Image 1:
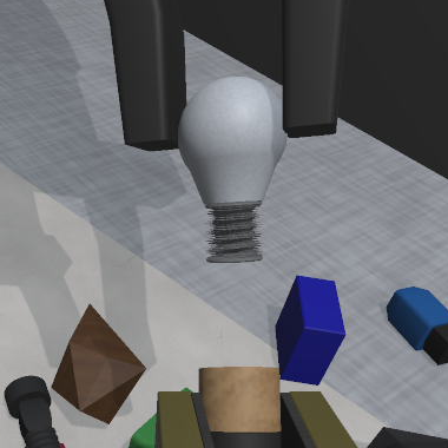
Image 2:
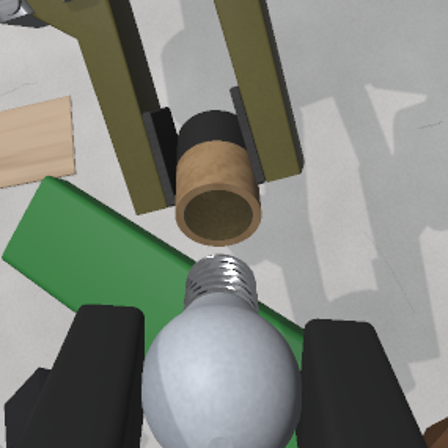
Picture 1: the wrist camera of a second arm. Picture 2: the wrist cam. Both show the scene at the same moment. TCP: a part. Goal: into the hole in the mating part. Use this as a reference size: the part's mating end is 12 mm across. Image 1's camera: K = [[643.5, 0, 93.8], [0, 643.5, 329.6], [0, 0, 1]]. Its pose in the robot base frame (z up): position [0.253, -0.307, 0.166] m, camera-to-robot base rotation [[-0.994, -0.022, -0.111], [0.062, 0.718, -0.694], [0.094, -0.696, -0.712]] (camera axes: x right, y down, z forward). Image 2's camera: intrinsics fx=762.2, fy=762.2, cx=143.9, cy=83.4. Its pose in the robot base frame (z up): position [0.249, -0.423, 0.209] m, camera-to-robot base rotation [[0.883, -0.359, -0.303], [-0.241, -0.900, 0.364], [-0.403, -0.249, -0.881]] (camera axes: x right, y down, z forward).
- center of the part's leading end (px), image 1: [234, 260]
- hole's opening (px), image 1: [238, 368]
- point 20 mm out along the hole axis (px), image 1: [236, 276]
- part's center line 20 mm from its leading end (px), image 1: [232, 162]
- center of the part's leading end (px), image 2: [220, 283]
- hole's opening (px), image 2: [218, 215]
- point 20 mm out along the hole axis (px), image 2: [221, 296]
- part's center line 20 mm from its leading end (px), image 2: [220, 360]
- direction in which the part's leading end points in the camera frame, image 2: [0.09, -0.30, 0.95]
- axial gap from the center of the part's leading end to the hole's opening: 22 mm
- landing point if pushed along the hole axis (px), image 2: [217, 194]
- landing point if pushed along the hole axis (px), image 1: [236, 367]

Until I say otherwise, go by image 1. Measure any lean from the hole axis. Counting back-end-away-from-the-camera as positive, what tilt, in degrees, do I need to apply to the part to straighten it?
16.1 degrees

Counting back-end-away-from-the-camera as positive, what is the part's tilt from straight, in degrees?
-16.1 degrees

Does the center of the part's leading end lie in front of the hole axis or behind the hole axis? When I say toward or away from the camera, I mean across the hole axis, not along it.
in front

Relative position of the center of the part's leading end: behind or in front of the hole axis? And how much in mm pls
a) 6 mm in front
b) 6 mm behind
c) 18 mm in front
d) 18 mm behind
a
